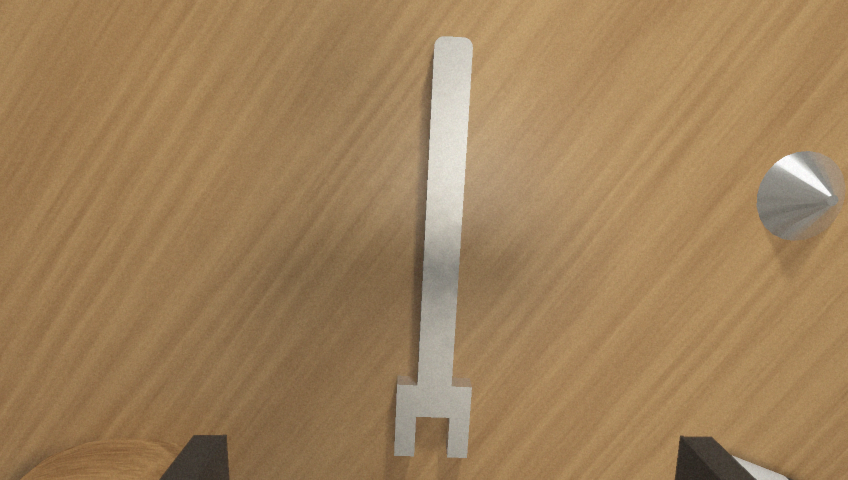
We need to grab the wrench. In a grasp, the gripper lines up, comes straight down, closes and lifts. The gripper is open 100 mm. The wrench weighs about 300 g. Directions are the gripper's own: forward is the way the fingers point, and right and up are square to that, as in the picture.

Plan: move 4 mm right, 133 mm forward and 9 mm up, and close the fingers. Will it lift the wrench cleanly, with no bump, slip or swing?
Yes.

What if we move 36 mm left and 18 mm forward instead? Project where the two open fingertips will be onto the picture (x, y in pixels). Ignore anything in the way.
(110, 420) and (501, 421)

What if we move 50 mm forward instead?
(286, 366) and (595, 368)

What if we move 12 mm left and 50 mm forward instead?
(249, 365) and (559, 367)

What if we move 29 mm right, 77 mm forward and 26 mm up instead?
(382, 269) and (651, 272)

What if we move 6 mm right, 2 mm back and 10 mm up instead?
(252, 429) and (712, 430)

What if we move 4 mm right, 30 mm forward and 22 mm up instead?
(278, 323) and (641, 326)

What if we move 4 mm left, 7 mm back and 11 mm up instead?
(193, 437) and (678, 438)
